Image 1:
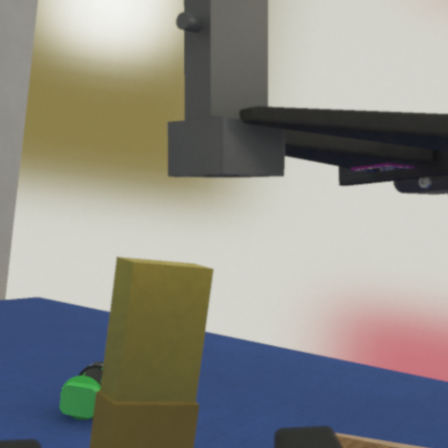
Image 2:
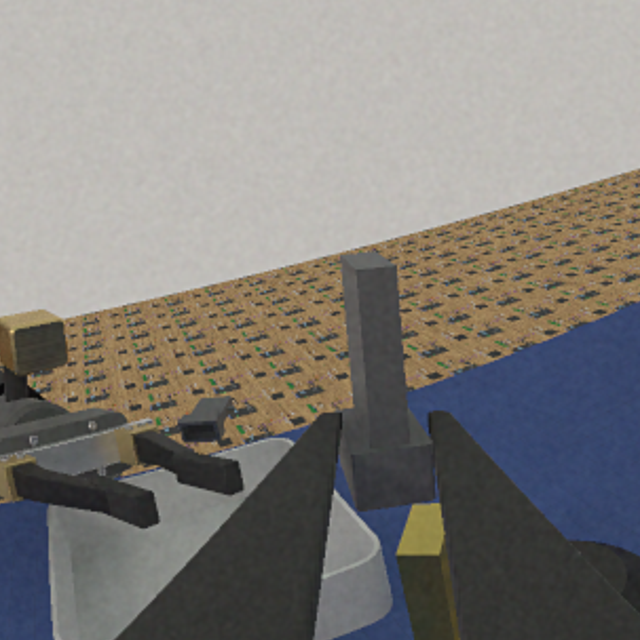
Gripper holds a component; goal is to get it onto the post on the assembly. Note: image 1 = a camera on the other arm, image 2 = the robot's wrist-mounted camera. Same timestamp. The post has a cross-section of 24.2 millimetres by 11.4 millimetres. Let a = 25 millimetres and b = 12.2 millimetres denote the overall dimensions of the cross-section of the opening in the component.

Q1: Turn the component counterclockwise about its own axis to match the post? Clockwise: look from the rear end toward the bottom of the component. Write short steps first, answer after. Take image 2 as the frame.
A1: Across its bottom, its midline runs from (347, 484) to (421, 473)
Matched to the post, that would run from (348, 478) to (421, 480)
So it's rolled about 24° counterclockwise
=> No
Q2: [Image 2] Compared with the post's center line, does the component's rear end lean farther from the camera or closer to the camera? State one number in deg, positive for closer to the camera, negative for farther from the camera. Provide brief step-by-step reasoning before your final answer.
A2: Bottom at (384, 479)
50 mm back along its center line: (367, 279)
If it were straight, that would be at (346, 287)
The difference has a component of 5.5 px farther from the camera
At about 1.17 px/mm, that's 5.5 / 1.17 = 4.7 mm
Its rear end leans asin(4.7 / 50) = 5° that way, so its bottom points closer to the camera
=> -5
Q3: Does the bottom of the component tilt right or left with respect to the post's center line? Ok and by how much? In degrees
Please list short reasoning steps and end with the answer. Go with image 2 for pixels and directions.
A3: Bottom at (384, 479)
50 mm back along its center line: (367, 279)
If it were straight, that would be at (346, 287)
The difference has a component of 22.0 px right
At about 4.49 px/mm, that's 22.0 / 4.49 = 4.9 mm
Its rear end leans asin(4.9 / 50) = 6° that way, so its bottom points left
=> Left, 6°
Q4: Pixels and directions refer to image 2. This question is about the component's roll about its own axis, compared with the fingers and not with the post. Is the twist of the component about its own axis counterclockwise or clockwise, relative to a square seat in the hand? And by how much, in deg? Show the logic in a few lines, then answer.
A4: Across its bottom, its midline runs from (347, 484) to (421, 473)
Square in the fingers, that would run from (347, 481) to (422, 476)
So it's rolled about 11° counterclockwise
=> Counterclockwise, 11°
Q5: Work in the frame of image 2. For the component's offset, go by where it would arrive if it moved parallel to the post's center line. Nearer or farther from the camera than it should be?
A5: nearer
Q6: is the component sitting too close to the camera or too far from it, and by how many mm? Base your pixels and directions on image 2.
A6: too close to the camera, 11.8 mm
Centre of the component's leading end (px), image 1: (227, 176)
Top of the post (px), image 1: (165, 262)
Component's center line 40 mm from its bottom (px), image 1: (227, 25)
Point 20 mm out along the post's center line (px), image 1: (174, 189)
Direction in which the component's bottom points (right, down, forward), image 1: [0.01, 1.00, 0.10]
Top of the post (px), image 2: (425, 528)
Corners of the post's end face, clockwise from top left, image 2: (412, 504), (451, 502), (439, 554), (395, 555)
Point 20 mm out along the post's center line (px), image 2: (413, 467)
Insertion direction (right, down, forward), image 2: [0.17, 0.98, 0.07]
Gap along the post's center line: 25.2 mm
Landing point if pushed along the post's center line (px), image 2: (401, 558)
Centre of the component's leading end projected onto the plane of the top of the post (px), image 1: (215, 268)
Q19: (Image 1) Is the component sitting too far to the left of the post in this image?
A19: No
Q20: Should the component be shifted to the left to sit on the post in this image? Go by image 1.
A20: Yes
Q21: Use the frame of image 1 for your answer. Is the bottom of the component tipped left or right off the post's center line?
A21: Right
